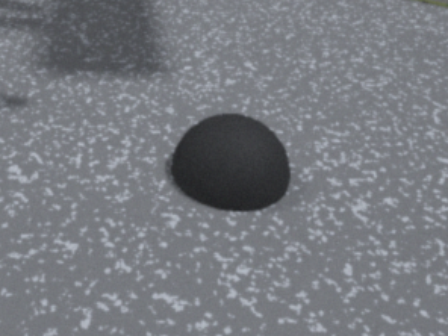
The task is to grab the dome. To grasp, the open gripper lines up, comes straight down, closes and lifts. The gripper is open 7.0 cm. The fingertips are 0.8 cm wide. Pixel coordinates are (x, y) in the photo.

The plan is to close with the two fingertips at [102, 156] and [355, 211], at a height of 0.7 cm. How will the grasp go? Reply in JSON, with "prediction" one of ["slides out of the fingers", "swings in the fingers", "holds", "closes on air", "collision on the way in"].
{"prediction": "slides out of the fingers"}
